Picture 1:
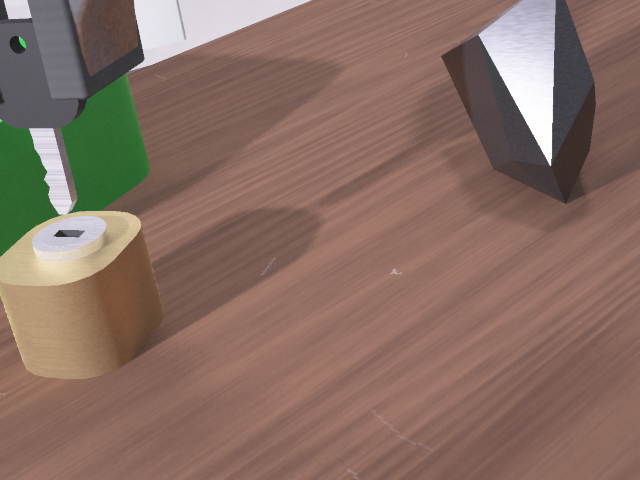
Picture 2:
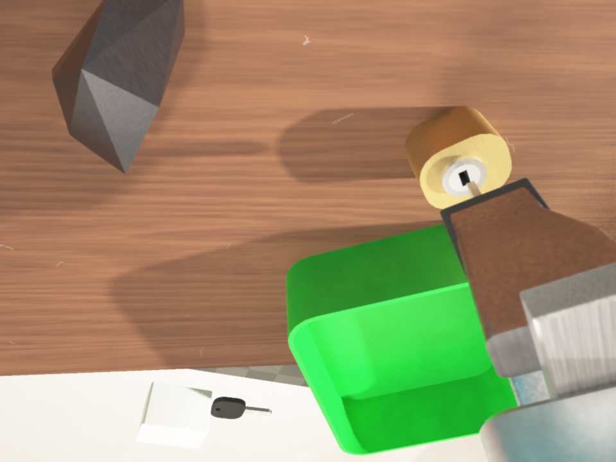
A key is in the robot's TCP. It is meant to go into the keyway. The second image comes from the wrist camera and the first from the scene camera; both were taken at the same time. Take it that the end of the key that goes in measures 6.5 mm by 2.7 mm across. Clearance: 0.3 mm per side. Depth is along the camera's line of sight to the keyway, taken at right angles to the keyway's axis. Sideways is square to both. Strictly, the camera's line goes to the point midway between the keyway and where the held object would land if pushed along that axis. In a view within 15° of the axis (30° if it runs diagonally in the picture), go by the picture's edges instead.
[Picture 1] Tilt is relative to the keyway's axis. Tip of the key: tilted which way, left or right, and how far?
2° to the left
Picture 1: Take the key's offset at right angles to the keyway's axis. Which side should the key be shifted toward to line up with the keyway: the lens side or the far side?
the far side
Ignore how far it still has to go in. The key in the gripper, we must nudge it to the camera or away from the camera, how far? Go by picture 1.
Away from the camera, 0.9 mm.
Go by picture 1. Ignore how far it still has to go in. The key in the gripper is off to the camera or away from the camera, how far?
To the camera, 0.9 mm.
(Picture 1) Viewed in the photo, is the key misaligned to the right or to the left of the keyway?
Right
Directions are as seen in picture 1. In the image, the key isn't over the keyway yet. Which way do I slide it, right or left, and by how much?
Left, 0.6 mm
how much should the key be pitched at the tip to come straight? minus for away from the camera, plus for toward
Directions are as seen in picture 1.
-2°
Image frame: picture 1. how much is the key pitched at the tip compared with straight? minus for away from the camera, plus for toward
+2°
